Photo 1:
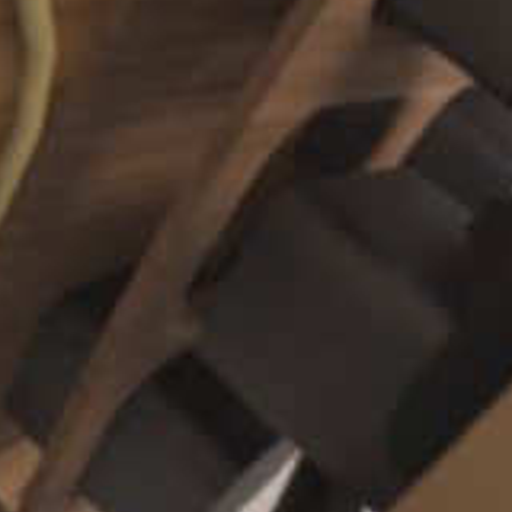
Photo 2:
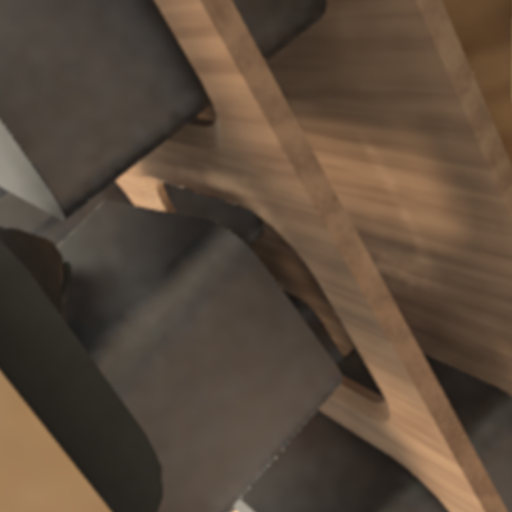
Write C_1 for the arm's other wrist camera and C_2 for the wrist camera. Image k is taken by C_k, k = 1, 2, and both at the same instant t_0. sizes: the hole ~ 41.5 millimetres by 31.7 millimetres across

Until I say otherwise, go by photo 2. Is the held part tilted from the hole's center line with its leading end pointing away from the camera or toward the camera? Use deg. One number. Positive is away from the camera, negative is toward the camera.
3
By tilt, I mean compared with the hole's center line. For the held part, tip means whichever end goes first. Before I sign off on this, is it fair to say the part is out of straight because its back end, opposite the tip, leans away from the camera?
No
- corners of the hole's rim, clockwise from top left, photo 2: (136, 180), (279, 228), (395, 426), (237, 333)
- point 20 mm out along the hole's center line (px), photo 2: (143, 385)
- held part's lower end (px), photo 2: (213, 286)
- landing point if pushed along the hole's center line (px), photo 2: (241, 263)
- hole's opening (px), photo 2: (254, 291)
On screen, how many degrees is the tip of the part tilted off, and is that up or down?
6°, up
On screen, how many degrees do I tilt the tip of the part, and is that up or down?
6°, down
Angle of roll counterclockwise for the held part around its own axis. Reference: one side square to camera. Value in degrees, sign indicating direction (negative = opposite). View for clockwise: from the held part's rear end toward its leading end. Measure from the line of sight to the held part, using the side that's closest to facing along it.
-29
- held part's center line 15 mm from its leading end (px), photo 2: (136, 368)
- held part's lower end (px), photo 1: (309, 254)
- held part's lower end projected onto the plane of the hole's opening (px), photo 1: (283, 231)
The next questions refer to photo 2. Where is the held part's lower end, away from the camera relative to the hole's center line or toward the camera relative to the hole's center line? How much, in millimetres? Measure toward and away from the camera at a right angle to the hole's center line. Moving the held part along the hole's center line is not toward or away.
toward, 4 mm
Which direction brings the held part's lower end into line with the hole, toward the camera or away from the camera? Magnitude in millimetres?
away, 4 mm
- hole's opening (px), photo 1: (310, 198)
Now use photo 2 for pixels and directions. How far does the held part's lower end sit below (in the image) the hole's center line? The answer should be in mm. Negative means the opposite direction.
-4
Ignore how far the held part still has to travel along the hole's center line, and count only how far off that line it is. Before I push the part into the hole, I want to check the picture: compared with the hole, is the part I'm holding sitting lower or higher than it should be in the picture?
higher
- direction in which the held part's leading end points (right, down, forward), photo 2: [0.68, -0.70, 0.21]
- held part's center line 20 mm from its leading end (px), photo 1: (420, 347)
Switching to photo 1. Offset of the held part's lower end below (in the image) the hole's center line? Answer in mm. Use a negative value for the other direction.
6
